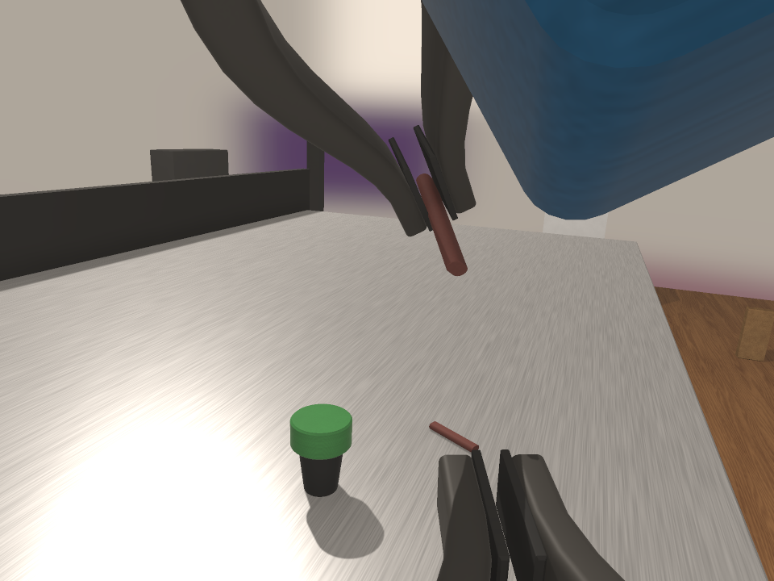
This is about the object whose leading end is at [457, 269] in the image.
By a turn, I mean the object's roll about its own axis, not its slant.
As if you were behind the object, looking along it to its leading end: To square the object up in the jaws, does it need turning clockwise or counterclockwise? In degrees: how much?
Counterclockwise, 20°
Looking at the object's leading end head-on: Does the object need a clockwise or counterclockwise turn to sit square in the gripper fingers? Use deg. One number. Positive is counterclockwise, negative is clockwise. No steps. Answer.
-20
